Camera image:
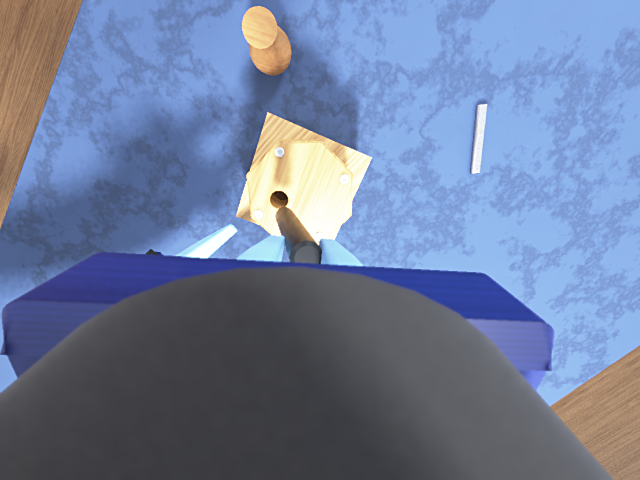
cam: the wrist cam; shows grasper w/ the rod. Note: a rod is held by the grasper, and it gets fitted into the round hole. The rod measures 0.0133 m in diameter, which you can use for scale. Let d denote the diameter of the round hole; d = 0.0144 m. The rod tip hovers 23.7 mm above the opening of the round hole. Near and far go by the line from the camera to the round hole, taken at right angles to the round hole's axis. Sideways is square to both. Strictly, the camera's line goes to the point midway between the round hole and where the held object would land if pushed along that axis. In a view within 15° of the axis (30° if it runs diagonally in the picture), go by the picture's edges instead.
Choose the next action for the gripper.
Tilt the rod's rear end 8° left and 10° to the far side, pivoting on its tip. Shift the rod 8 mm left and 3 mm to the near side. Then push it straight in.
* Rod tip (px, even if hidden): (284, 216)
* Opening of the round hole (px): (279, 200)
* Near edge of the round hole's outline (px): (282, 191)
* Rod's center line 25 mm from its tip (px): (288, 223)
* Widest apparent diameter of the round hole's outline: 19 px
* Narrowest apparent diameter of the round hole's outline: 18 px
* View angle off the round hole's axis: 15°
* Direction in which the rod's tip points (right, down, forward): [-0.22, -0.27, 0.94]
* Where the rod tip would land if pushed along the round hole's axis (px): (287, 207)
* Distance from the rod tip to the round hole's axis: 8 mm
